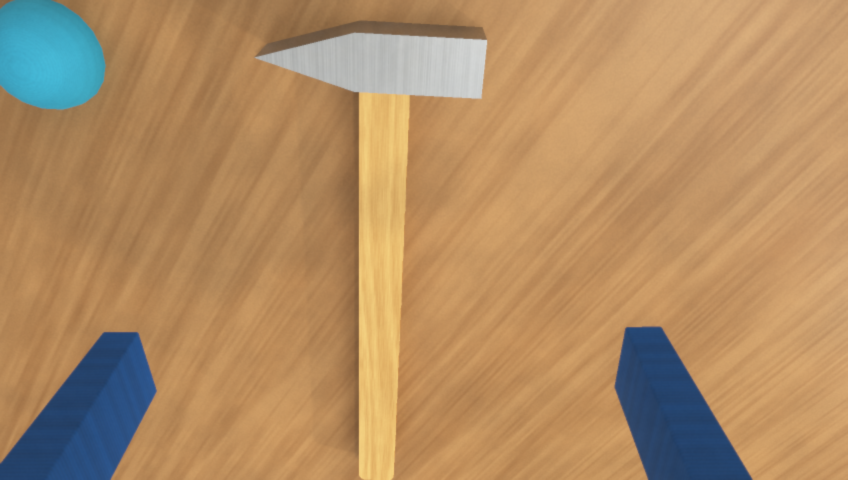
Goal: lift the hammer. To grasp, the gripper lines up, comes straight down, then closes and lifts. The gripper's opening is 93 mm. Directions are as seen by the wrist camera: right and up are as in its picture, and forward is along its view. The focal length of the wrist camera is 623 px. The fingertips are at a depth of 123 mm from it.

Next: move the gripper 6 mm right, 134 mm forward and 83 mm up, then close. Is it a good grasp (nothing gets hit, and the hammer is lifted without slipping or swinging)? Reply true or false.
true

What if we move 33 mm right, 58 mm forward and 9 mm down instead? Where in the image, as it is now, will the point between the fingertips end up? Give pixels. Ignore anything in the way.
[510, 353]

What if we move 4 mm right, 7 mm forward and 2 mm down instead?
[404, 365]

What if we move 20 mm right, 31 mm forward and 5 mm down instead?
[469, 355]

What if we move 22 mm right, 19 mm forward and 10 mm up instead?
[486, 302]

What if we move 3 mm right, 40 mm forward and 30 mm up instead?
[404, 214]

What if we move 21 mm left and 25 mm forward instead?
[302, 340]

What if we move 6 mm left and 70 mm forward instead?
[378, 317]
